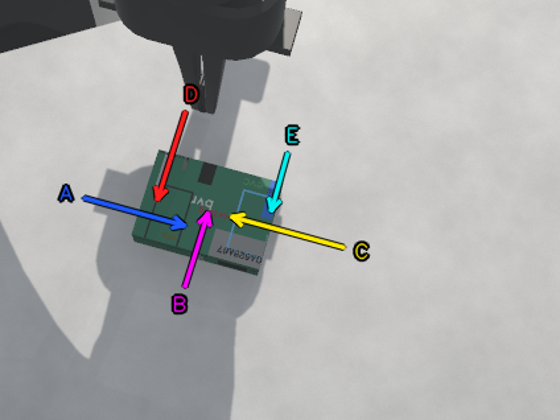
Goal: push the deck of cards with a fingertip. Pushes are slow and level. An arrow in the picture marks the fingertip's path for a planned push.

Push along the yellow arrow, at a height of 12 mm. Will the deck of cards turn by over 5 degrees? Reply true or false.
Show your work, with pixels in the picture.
The push goes from (343, 247) to (232, 216).
In the picture, it goes mostly left.
The center of mass is at (208, 212).
The push's line passes through the center of mass.
Pushing left, through the center of mass, slides it with almost no turn.
Answer: false
